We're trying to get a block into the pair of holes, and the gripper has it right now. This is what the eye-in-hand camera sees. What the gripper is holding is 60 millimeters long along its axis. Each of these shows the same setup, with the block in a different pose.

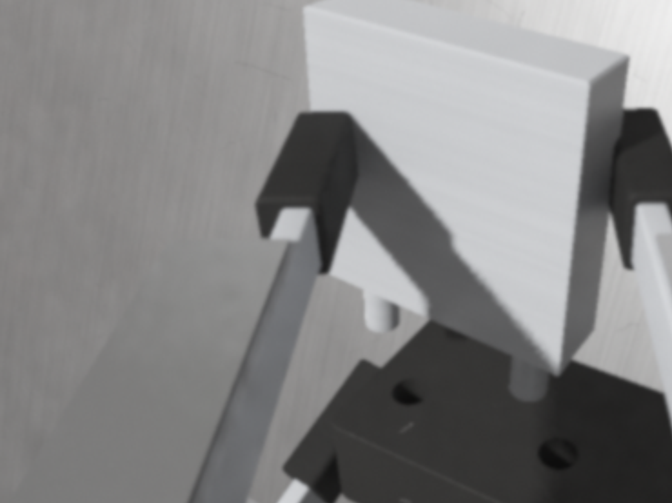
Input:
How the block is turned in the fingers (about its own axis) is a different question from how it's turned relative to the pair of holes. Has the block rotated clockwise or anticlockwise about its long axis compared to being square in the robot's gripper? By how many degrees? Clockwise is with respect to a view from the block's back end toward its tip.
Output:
Clockwise, 32°
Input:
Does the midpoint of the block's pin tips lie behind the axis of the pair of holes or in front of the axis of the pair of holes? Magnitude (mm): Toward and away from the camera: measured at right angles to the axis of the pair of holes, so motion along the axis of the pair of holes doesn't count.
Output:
Behind, 3.9 mm
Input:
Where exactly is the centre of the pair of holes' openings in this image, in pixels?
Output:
(481, 421)
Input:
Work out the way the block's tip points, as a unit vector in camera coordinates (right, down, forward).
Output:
[-0.05, 0.87, 0.49]
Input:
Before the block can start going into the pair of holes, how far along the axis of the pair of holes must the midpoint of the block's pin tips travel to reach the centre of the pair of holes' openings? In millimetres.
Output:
12.2 mm

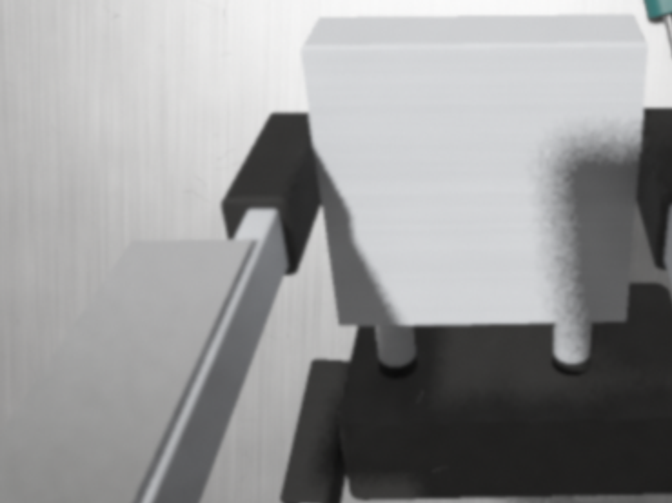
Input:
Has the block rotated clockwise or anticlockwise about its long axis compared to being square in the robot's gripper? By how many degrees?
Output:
0°
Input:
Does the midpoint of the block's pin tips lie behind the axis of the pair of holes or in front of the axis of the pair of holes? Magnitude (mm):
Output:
0.0 mm
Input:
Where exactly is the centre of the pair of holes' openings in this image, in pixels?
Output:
(484, 363)
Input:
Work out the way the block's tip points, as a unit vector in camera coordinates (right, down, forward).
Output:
[0.00, 0.87, 0.49]
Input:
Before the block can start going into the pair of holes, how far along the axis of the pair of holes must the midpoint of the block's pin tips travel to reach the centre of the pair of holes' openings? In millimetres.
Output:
2.1 mm

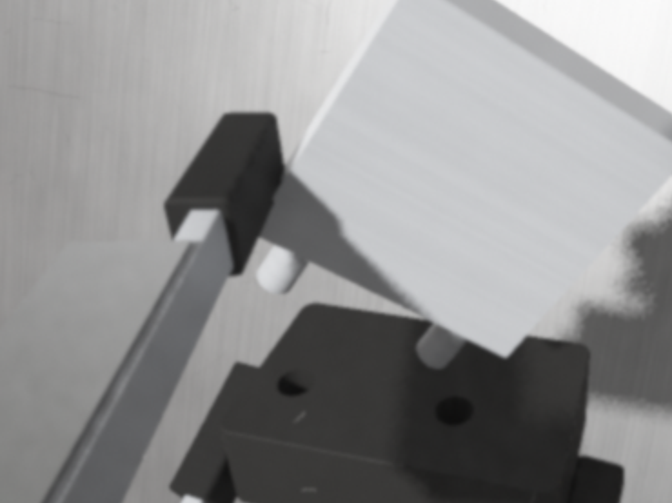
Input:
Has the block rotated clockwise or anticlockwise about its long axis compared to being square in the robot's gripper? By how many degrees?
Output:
Clockwise, 1°
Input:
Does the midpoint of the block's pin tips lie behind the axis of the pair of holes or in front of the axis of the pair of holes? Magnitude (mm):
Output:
Behind, 1.6 mm
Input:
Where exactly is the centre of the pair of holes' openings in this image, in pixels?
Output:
(373, 396)
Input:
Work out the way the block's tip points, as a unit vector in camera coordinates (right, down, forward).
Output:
[-0.56, 0.71, 0.43]
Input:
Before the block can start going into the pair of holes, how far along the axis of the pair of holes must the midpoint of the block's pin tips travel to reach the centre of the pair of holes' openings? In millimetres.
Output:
16.8 mm

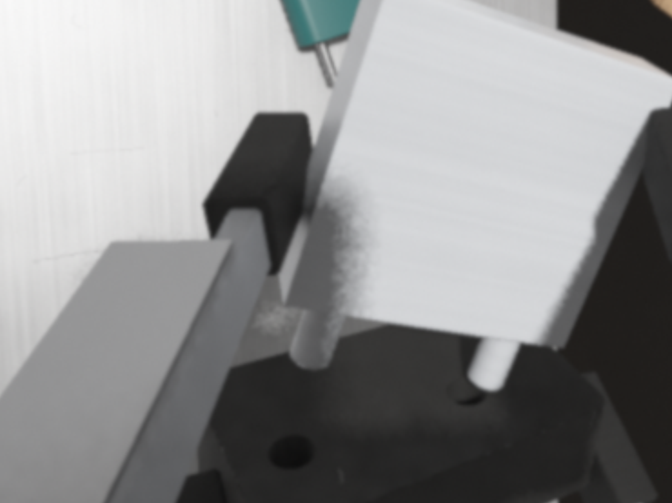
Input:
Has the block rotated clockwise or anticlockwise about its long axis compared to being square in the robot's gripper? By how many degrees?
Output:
Anticlockwise, 19°
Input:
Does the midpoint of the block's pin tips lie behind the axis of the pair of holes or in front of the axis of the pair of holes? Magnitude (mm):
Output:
Behind, 6.1 mm
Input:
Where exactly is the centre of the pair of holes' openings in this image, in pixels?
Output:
(385, 420)
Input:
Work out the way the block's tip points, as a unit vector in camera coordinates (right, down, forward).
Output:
[-0.35, 0.90, 0.27]
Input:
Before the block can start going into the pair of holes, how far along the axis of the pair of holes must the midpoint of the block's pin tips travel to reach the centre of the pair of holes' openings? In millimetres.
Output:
5.0 mm

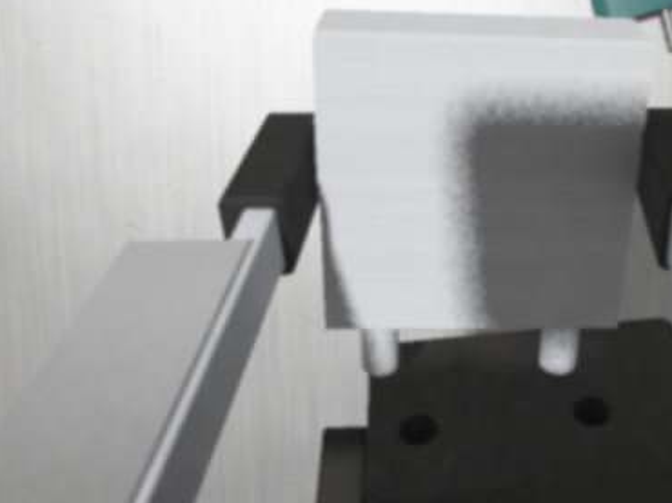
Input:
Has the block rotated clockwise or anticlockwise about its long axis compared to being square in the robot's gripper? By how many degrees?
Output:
Anticlockwise, 4°
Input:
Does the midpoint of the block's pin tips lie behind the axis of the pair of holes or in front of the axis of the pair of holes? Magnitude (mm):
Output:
Behind, 3.7 mm
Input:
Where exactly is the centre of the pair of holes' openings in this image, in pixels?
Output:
(506, 420)
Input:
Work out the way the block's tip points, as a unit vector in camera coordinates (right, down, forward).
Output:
[-0.06, 0.90, 0.42]
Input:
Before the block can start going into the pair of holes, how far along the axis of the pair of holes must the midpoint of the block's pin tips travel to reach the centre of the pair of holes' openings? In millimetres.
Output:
9.8 mm

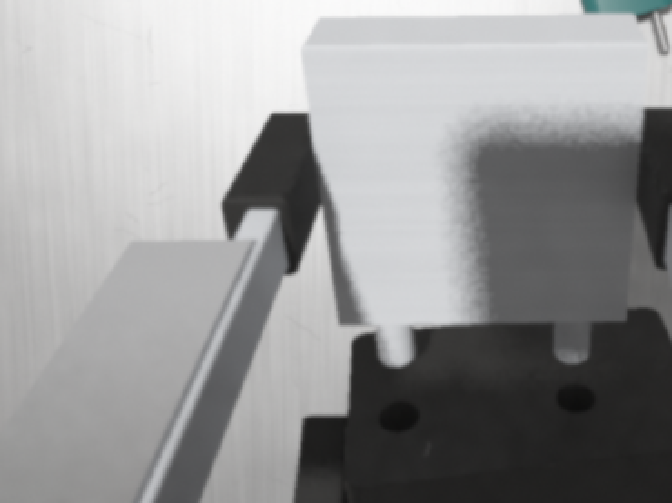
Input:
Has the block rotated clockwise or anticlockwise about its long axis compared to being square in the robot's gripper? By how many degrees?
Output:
0°
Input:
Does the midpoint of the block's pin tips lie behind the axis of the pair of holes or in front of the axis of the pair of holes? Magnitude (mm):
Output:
Behind, 6.6 mm
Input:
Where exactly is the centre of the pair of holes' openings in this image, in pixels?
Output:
(488, 407)
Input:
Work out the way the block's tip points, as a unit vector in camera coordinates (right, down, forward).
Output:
[0.00, 0.87, 0.49]
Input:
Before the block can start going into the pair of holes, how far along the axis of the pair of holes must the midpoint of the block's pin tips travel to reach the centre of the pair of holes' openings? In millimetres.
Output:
6.1 mm
